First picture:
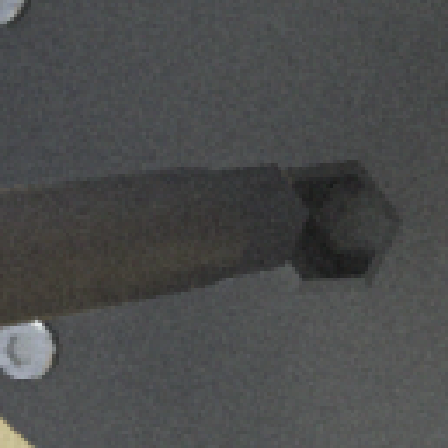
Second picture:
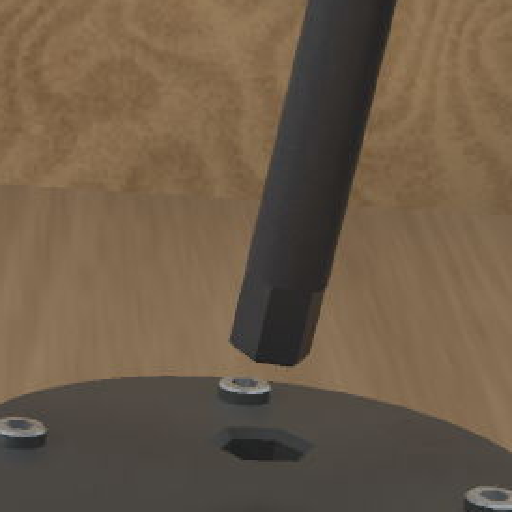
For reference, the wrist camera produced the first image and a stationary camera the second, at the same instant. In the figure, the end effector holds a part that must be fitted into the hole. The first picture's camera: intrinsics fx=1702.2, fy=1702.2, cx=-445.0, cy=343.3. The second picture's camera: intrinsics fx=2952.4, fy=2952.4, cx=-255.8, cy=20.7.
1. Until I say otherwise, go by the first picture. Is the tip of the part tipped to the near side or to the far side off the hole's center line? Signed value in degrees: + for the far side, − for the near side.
-8.4
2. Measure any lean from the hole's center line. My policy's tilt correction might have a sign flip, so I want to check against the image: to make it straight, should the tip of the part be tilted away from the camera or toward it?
The tip should be tilted away from the camera.
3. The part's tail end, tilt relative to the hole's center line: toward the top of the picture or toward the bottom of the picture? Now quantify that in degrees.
3.7 degrees down
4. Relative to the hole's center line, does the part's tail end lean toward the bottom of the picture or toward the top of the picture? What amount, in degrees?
3.7 degrees down
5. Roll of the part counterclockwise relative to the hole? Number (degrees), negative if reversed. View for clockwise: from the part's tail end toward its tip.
-1.3
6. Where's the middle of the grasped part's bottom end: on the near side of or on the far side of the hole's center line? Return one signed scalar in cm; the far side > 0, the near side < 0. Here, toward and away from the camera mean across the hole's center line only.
0.1
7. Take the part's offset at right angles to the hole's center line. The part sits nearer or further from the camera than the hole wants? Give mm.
Further, 1 mm.
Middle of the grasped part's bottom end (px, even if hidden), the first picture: (255, 216)
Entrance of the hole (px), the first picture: (324, 228)
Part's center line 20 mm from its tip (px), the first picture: (118, 239)
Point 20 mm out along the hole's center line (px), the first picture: (236, 232)
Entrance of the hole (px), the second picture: (261, 443)
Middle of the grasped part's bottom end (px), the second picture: (268, 351)
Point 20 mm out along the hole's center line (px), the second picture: (273, 284)
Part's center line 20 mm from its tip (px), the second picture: (305, 196)
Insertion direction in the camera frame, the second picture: [-0.04, 0.98, 0.21]
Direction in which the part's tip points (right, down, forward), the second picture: [-0.16, 0.94, 0.30]
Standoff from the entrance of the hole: 1.2 cm
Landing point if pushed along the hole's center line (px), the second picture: (260, 448)
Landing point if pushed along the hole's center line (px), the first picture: (307, 215)
